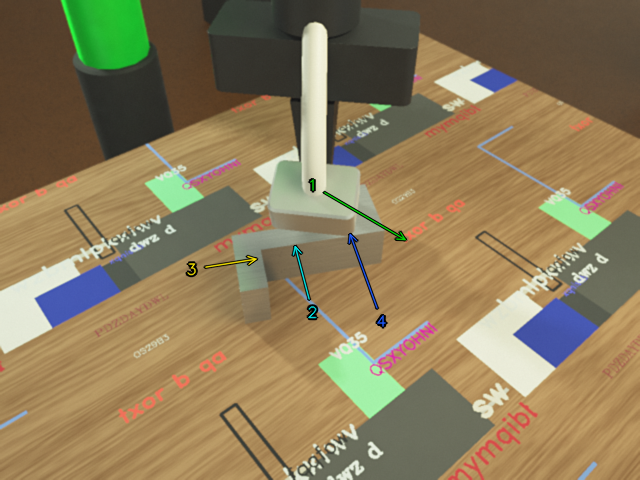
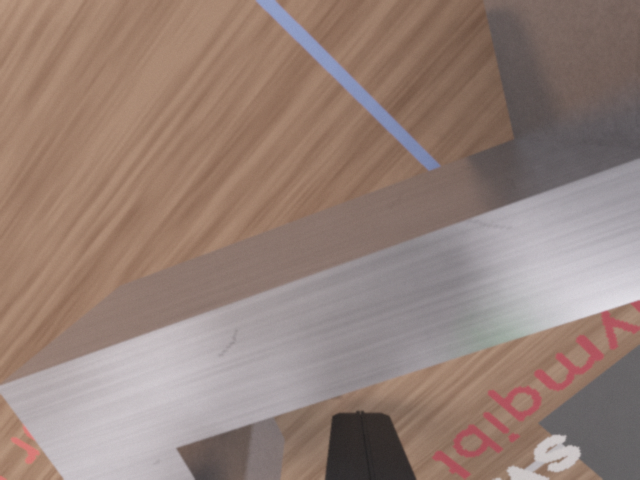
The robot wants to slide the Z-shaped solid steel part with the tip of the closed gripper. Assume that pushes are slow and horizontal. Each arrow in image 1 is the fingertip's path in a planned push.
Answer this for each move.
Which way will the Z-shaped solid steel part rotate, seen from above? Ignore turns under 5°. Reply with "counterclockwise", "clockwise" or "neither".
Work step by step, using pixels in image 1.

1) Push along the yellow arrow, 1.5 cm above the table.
Center of mass: (308, 249)
Path: (205, 267) to (255, 259)
Looking along the push, its line passes 0.1 cm left of the center of mass.
That leaves almost no lever to turn it.
Answer: neither
